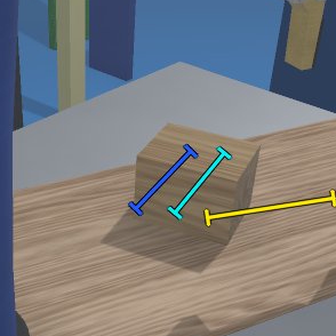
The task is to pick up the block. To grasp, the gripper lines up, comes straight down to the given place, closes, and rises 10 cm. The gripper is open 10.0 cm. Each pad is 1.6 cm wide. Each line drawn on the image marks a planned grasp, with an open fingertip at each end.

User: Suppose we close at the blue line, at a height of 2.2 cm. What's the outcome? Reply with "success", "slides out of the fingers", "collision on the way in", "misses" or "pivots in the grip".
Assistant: success
